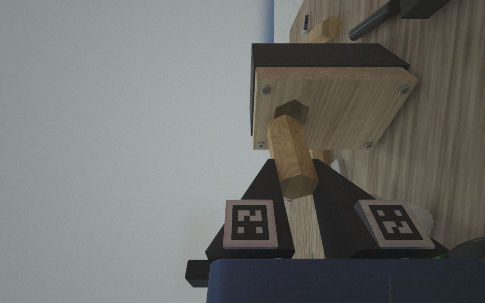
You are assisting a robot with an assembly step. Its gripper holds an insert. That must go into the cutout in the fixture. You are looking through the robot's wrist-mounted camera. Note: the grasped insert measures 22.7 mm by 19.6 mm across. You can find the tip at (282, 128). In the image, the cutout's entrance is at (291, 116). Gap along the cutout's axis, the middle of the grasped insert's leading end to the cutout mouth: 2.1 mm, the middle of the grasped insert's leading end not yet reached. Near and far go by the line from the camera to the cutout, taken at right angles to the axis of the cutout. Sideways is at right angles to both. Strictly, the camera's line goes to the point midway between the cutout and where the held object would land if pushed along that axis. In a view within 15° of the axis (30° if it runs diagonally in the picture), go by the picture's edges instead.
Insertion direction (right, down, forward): [0.00, -0.72, 0.70]
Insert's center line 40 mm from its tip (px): (293, 177)
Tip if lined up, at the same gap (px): (292, 118)
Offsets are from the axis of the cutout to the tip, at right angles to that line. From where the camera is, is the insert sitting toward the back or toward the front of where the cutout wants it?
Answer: back
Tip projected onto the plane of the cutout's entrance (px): (282, 126)
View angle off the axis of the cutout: 38°
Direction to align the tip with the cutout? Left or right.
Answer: Right
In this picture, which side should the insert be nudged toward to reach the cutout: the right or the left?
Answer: It should be nudged toward the right.
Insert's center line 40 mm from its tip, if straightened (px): (293, 177)
